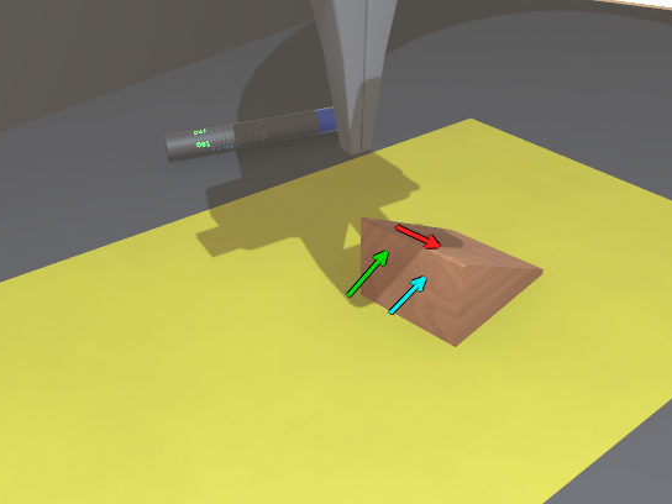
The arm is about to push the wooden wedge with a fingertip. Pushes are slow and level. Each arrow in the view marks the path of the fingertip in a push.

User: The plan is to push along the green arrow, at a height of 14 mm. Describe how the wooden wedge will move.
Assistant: It slides, and turns clockwise by about 30° (seen from above).
